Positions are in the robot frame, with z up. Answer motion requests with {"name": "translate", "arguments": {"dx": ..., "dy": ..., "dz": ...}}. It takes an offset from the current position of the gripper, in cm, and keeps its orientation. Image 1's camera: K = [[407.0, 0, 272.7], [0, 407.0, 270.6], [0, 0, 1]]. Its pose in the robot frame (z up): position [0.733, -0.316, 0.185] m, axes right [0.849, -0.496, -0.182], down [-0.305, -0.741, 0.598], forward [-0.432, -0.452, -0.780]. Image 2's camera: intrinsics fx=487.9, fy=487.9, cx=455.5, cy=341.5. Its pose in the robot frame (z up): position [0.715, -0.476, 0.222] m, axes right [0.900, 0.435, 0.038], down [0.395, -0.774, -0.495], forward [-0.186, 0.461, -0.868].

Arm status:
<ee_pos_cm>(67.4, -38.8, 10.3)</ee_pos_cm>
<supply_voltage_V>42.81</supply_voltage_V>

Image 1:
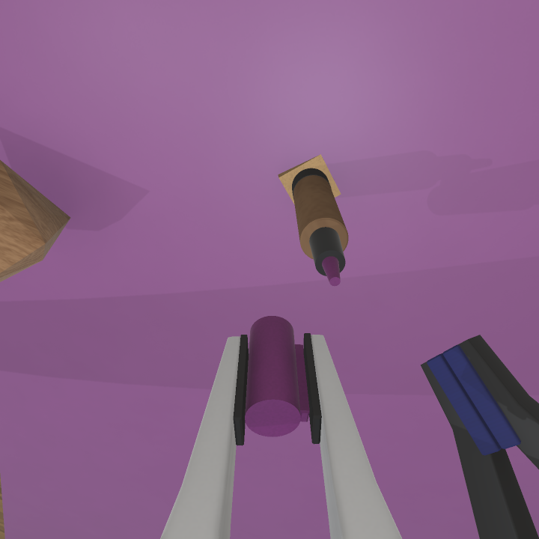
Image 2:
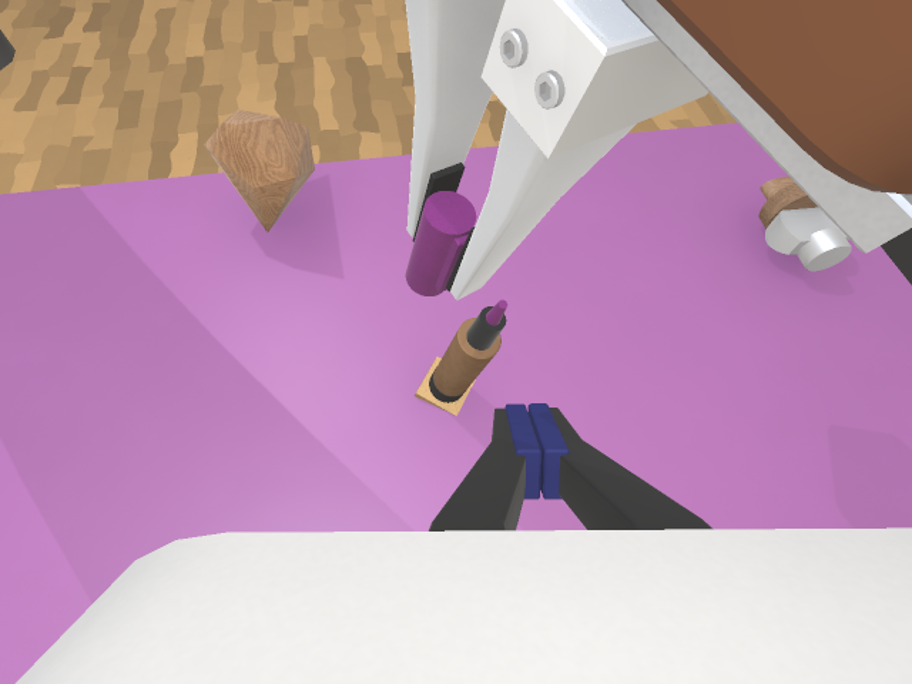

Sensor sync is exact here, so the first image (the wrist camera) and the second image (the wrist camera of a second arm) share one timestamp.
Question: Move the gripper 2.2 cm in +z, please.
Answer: {"name": "translate", "arguments": {"dx": 0.0, "dy": 0.0, "dz": 2.2}}
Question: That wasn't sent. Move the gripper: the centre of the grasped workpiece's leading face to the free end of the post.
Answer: {"name": "translate", "arguments": {"dx": 2.5, "dy": 0.7, "dz": -0.7}}
